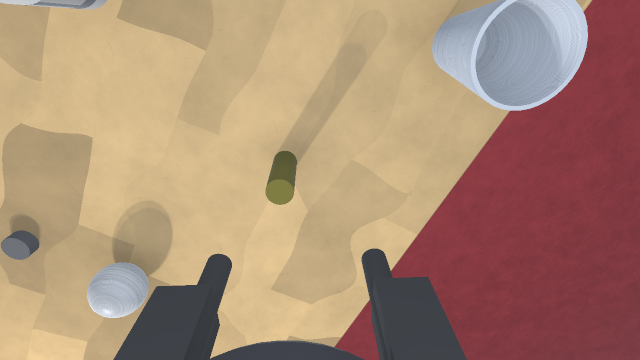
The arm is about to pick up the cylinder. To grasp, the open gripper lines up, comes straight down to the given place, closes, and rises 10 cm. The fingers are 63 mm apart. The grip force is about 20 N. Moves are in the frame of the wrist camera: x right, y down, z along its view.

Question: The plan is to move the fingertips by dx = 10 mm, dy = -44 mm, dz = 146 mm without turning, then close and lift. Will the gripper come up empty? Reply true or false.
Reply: true

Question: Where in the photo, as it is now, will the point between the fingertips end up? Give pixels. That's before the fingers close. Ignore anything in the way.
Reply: (318, 175)

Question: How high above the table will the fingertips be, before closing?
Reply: 30 mm
